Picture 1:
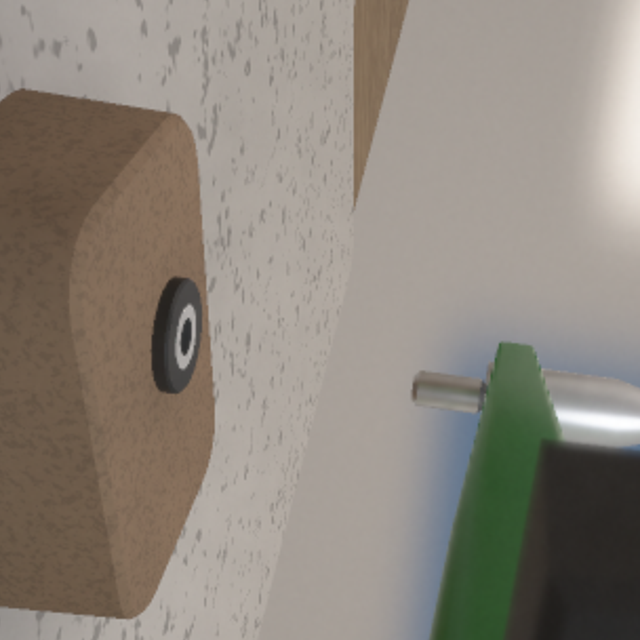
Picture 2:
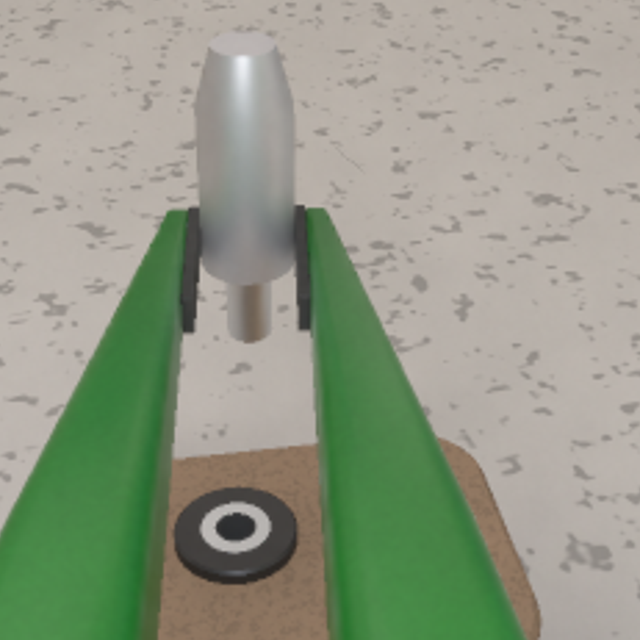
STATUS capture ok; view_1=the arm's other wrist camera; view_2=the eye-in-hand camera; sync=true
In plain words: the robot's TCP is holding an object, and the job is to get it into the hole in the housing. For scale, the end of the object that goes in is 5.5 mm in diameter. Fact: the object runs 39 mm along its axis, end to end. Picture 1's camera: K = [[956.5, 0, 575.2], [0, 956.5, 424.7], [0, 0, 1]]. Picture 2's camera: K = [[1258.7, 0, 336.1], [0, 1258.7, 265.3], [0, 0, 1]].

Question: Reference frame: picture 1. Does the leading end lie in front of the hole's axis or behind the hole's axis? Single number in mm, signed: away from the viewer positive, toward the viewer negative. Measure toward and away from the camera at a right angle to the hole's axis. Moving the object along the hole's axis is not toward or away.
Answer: 0.1

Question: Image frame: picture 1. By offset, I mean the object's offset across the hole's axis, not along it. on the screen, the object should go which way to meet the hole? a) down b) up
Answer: b
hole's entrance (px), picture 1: (186, 336)
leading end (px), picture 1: (412, 387)
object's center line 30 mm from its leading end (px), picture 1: (604, 412)
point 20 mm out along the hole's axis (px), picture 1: (322, 355)
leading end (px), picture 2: (250, 334)
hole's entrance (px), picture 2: (235, 527)
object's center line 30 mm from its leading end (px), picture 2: (244, 115)
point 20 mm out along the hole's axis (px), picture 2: (231, 415)
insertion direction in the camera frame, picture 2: [-0.02, 0.84, 0.54]
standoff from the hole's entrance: 34.0 mm
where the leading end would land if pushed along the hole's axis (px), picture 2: (255, 533)
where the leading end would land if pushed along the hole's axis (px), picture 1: (183, 357)

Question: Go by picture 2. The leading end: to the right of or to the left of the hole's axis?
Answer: right

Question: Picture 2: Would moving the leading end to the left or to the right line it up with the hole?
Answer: left
